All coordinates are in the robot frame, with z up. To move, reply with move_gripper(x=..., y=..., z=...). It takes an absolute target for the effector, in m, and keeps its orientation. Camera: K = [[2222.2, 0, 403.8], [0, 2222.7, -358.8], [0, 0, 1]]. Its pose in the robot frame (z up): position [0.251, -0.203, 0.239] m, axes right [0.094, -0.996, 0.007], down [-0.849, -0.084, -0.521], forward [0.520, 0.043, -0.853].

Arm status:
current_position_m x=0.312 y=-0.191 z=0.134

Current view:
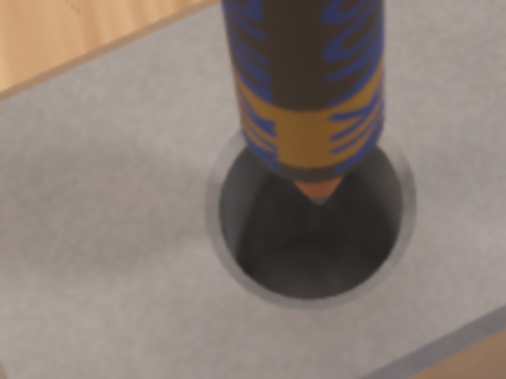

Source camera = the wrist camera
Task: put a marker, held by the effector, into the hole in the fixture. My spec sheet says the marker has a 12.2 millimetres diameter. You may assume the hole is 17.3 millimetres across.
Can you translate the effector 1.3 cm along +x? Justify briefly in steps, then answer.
Now at x=0.312 y=-0.191 z=0.134
Move by x=0.013 y=0.000 z=0.000
x: 0.312 + 0.013 = 0.325
y: -0.191 + 0.000 = -0.191
z: 0.134 + 0.000 = 0.134
=> move_gripper(x=0.325, y=-0.191, z=0.134)

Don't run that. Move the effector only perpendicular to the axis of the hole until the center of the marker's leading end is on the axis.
move_gripper(x=0.312, y=-0.190, z=0.134)
